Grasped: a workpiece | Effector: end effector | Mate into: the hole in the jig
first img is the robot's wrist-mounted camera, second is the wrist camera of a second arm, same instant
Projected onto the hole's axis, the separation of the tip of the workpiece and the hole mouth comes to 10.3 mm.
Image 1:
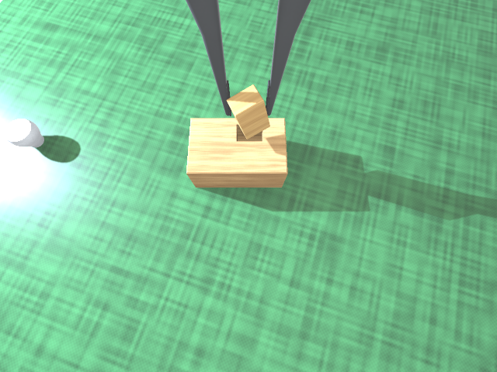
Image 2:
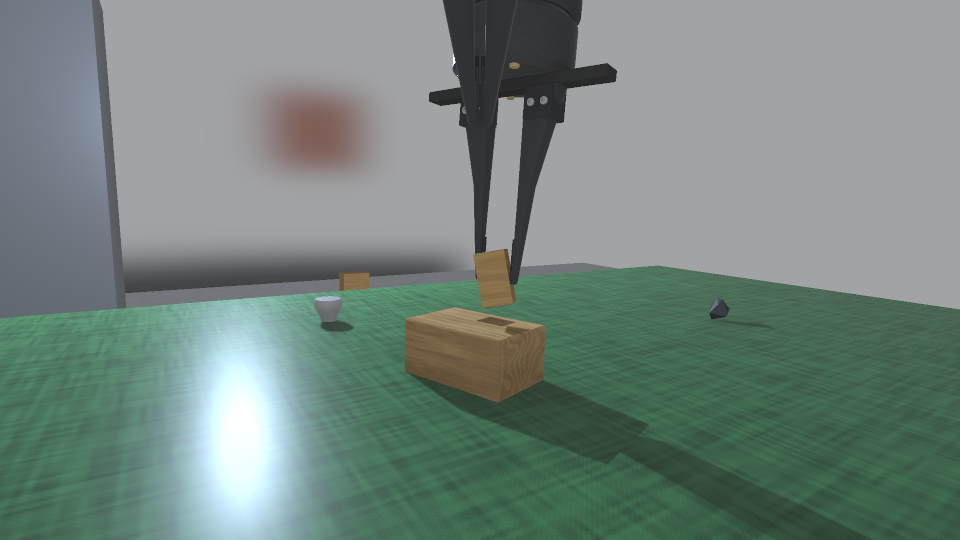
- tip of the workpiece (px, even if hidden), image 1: (254, 126)
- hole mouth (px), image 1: (249, 132)
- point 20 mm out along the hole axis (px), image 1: (250, 116)
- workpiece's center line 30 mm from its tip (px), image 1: (244, 100)
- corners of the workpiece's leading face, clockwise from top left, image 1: (239, 125), (261, 113), (269, 126), (247, 139)
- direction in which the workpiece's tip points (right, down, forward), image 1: [0.20, 0.24, 0.95]
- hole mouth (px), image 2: (496, 321)
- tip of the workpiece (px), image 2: (499, 304)
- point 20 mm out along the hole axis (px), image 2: (496, 286)
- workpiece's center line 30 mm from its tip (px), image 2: (490, 252)
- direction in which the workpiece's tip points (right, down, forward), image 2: [0.17, 0.98, 0.05]
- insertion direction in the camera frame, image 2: [-0.02, 0.99, 0.14]
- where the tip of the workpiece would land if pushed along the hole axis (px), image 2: (499, 322)
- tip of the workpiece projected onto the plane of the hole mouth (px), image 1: (254, 134)
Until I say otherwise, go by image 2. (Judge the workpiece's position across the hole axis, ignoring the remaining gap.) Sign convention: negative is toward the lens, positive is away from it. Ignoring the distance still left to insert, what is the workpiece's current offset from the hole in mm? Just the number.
-2.7
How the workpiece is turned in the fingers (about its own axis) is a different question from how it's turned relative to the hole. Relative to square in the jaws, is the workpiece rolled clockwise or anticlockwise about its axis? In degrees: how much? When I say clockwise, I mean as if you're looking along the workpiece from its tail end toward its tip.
anticlockwise, 27°
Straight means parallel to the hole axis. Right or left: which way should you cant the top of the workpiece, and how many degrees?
Right, 11 degrees
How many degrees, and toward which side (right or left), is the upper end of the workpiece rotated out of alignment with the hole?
11° to the left
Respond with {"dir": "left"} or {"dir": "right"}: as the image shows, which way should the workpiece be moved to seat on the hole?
{"dir": "left"}
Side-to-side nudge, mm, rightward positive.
-1.8 mm
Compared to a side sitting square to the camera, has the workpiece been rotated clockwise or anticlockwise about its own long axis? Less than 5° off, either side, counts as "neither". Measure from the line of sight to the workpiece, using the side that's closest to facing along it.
clockwise
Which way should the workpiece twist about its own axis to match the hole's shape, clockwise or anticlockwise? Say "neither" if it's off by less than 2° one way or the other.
clockwise
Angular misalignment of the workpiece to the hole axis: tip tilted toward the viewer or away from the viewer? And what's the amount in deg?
toward, 5°
